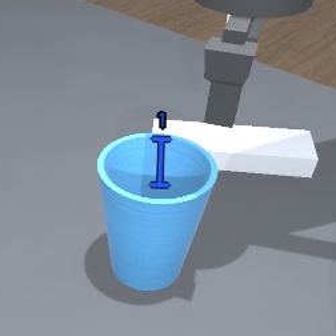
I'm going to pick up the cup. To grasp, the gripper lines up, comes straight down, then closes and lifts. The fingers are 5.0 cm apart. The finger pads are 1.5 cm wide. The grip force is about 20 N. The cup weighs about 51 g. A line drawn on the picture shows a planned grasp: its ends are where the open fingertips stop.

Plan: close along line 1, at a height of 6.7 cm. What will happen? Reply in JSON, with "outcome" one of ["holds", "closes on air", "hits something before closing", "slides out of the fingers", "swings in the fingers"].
{"outcome": "holds"}
